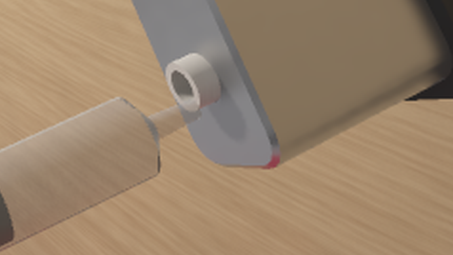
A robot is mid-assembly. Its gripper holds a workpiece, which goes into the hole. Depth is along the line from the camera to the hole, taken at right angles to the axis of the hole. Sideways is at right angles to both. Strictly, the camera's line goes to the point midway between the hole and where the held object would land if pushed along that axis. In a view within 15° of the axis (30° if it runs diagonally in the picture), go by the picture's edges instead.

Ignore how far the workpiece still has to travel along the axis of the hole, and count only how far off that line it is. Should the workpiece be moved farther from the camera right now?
Yes
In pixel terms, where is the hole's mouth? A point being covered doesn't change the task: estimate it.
[182, 87]
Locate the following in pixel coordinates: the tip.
[195, 108]
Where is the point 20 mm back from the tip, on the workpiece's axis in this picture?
[83, 160]
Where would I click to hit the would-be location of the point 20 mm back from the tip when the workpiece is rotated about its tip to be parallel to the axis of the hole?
[86, 161]
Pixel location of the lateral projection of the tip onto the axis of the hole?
[165, 95]
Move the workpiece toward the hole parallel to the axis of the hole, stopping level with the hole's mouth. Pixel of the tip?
[212, 100]
